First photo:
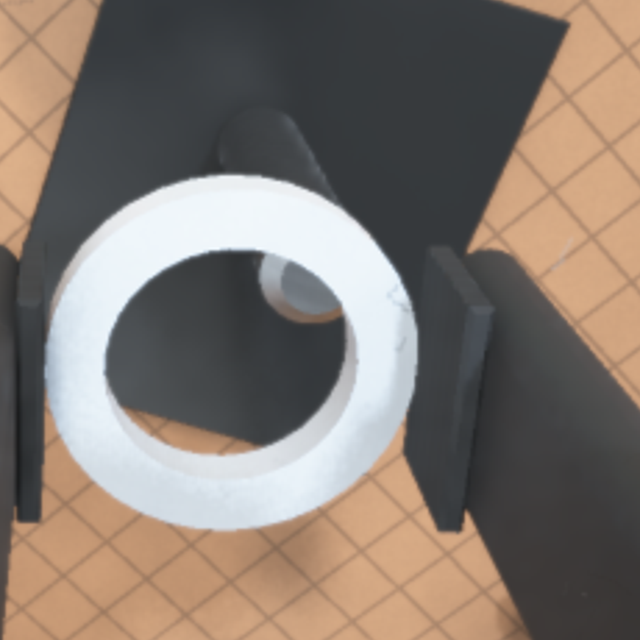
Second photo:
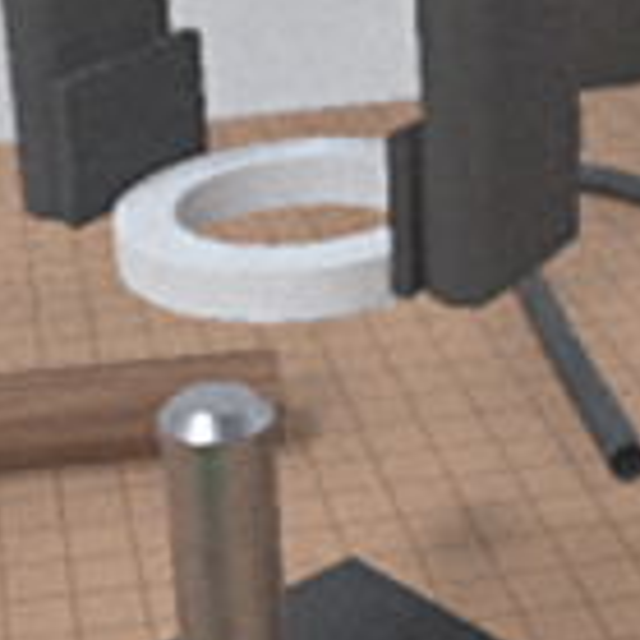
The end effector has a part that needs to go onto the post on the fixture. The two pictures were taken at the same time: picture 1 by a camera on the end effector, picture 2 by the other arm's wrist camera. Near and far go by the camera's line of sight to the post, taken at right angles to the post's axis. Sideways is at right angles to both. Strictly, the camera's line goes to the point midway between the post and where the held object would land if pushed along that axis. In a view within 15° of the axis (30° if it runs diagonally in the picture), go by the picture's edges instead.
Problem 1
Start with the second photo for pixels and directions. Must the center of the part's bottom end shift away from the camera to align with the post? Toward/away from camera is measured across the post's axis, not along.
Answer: yes
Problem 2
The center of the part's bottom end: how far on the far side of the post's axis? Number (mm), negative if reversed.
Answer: -7.7
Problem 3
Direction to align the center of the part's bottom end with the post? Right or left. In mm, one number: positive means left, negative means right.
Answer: +9.4
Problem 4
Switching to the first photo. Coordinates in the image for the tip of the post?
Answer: [317, 280]
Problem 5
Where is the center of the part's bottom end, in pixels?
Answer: [223, 346]
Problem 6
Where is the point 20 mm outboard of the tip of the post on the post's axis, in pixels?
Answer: [351, 358]
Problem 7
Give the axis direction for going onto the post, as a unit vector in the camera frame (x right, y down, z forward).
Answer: [0.05, -0.37, 0.93]
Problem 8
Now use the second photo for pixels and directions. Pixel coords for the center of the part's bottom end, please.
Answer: [300, 248]
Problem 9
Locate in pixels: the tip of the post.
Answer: [215, 398]
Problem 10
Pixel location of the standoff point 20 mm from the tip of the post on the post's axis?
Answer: [201, 216]
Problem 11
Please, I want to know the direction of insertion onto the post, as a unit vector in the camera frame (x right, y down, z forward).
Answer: [0.08, 0.90, 0.43]
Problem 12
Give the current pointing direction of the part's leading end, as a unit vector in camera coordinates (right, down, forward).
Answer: [0.11, 0.90, 0.43]
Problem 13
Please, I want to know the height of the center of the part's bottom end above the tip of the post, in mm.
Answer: 19.1
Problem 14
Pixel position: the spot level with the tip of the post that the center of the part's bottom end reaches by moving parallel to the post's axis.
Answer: [309, 426]
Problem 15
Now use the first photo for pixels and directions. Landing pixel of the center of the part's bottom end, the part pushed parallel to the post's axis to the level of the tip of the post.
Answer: [206, 274]
